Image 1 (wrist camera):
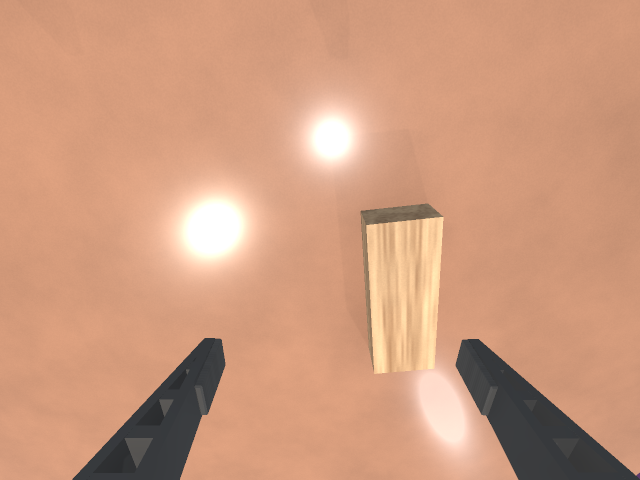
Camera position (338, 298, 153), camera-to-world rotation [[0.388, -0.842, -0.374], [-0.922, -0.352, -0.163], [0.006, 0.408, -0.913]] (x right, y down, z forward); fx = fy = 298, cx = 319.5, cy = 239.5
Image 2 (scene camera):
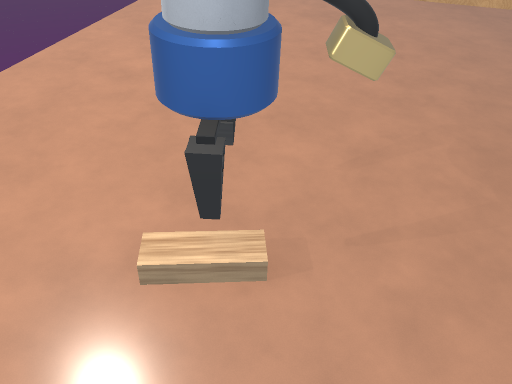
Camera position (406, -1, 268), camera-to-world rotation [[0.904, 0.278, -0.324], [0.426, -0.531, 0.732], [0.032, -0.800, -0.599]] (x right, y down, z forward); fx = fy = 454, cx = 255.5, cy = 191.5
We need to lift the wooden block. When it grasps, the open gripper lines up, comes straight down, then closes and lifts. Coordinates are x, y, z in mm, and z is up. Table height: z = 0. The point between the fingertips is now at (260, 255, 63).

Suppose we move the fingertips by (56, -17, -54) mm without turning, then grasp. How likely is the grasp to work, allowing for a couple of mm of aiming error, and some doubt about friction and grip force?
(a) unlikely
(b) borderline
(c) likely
b

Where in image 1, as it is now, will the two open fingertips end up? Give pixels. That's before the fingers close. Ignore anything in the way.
(317, 202) and (502, 204)

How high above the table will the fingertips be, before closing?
9 mm
